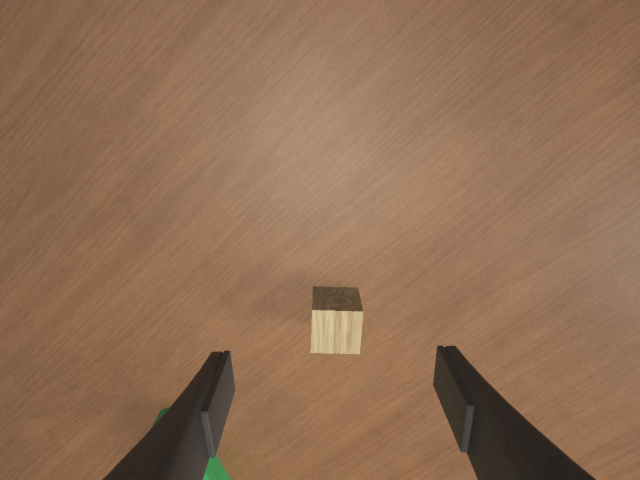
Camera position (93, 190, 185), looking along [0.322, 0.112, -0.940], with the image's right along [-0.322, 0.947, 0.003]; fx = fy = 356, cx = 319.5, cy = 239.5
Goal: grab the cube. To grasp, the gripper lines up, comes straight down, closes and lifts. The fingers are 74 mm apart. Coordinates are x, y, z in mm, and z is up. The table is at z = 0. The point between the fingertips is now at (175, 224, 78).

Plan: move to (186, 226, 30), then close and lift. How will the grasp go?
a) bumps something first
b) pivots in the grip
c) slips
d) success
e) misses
e

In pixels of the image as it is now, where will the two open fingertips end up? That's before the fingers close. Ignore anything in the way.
(254, 322) and (401, 319)

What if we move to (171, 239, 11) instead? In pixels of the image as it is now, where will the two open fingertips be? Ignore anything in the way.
(289, 287) and (425, 284)

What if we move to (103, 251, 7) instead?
(354, 176) and (503, 172)

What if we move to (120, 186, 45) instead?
(195, 180) and (382, 175)

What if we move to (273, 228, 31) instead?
(217, 446) and (344, 443)

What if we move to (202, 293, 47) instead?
(371, 404) and (520, 401)

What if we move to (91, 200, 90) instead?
(212, 120) and (507, 112)

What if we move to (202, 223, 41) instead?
(236, 360) and (387, 356)

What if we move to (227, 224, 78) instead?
(202, 466) and (381, 462)
